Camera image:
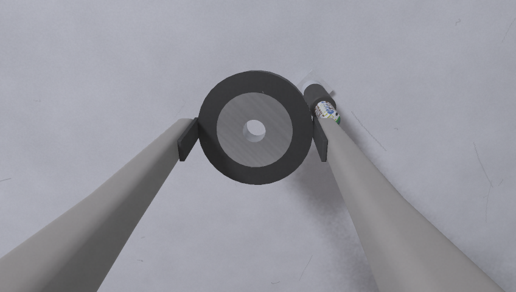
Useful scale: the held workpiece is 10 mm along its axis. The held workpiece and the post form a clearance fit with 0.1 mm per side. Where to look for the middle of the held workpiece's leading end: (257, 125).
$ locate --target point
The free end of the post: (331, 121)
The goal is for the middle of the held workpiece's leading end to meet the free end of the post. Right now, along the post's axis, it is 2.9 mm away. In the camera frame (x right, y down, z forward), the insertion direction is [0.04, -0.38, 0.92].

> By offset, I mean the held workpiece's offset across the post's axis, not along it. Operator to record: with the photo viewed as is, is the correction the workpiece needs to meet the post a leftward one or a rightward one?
Rightward

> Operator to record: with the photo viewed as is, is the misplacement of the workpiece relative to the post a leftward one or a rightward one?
Leftward

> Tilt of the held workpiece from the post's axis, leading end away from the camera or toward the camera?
Away

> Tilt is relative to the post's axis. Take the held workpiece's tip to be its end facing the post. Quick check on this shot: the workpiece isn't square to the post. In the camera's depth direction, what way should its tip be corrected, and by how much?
Toward the camera, 7°
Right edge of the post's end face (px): (337, 120)
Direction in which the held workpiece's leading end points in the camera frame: [0.11, -0.28, 0.95]
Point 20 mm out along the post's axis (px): (342, 139)
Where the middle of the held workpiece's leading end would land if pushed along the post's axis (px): (257, 122)
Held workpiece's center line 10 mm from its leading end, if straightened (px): (256, 133)
